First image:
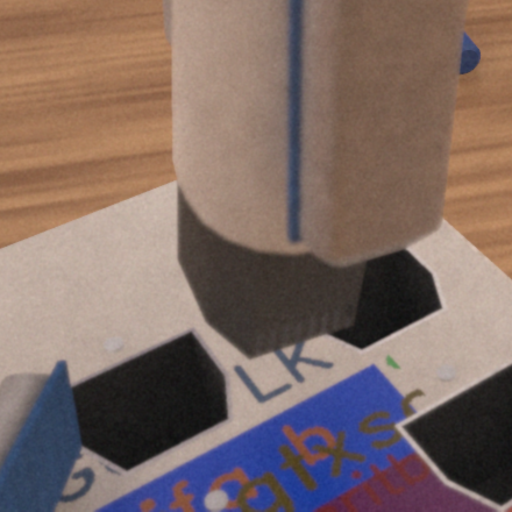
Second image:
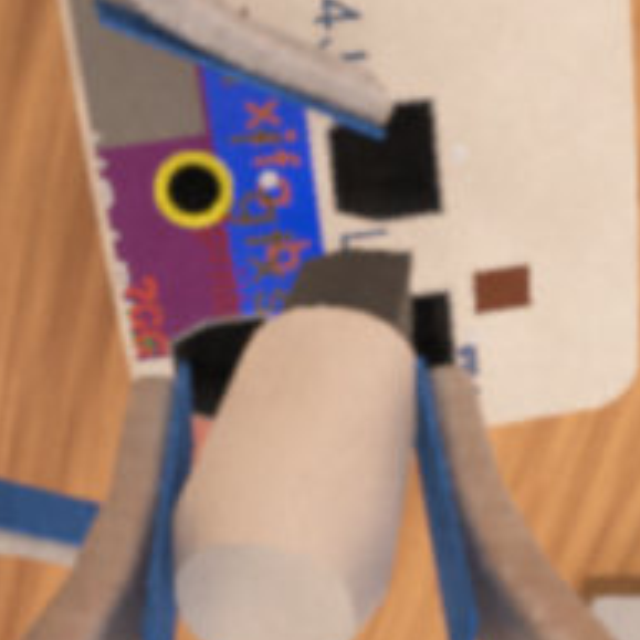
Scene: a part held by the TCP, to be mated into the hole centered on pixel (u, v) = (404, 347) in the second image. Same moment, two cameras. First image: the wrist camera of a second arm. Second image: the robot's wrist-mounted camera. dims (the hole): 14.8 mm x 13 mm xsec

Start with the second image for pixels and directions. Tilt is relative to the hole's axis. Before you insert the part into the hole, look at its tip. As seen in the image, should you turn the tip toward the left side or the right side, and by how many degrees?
The left side, 14 degrees
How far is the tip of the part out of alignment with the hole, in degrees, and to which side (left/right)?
14 degrees, right
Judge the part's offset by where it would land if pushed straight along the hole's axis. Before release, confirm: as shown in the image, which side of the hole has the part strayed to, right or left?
Left
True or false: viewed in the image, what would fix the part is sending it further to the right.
True
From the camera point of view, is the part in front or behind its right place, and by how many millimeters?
In front, 14.1 mm
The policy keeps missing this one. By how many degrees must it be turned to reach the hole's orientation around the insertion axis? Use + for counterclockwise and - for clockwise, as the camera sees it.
7°
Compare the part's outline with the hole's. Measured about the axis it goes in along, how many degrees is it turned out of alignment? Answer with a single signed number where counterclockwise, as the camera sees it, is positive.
-7 degrees
